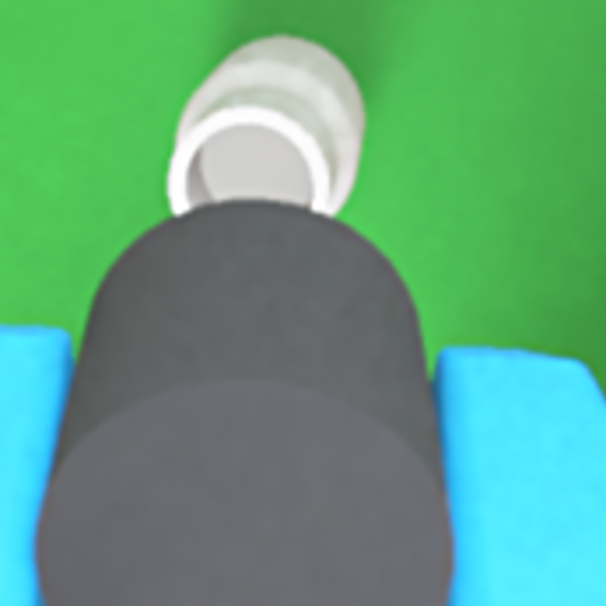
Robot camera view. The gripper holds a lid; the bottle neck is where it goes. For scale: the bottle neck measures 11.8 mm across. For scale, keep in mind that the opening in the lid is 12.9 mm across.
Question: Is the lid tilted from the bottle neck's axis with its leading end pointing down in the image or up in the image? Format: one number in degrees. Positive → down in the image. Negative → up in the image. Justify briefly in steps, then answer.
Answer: Leading end at (254, 353)
10 mm back along its center line: (249, 471)
If it were straight, that would be at (229, 429)
The difference has a component of 43.2 px down in the image
At about 23.41 px/mm, that's 43.2 / 23.41 = 1.8 mm
Its back end leans asin(1.8 / 10) = 10° that way, so its leading end points up in the image
Answer: -10
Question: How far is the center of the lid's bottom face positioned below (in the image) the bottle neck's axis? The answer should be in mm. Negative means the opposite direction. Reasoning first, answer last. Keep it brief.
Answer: Leading end at (254, 353), bottle neck at (249, 188)
Gap along the axis ≈ 44.9 mm
Pushed straight on, it lands at (314, 167)
Its miss has a component of 21.2 px up in the image
Scale that way ≈ 13.67 px/mm
Offset = 21.2 / 13.67 = 1.6 mm
Answer: -1.6
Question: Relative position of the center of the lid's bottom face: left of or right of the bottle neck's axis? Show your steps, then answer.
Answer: Leading end at (254, 353), bottle neck at (249, 188)
Gap along the axis ≈ 44.9 mm
Pushed straight on, it lands at (314, 167)
Its miss has a component of 65.5 px right
Scale that way ≈ 13.68 px/mm
Offset = 65.5 / 13.68 = 4.8 mm
Answer: Right
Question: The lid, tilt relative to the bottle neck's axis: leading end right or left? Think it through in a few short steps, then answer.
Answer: Leading end at (254, 353)
10 mm back along its center line: (249, 471)
If it were straight, that would be at (229, 429)
The difference has a component of 17.9 px right
At about 25.0 px/mm, that's 17.9 / 25.0 = 0.7 mm
Its back end leans asin(0.7 / 10) = 4° that way, so its leading end points left
Answer: Left
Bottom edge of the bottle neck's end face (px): (250, 266)
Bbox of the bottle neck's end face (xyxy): [169, 107, 328, 265]
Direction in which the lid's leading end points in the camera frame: [-0.03, -0.52, 0.85]
